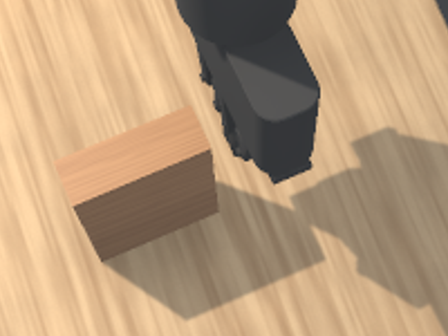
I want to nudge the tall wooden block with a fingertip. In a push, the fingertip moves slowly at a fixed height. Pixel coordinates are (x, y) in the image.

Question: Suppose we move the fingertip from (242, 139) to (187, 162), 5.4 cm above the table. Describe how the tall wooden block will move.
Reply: It slides along with almost no turn.
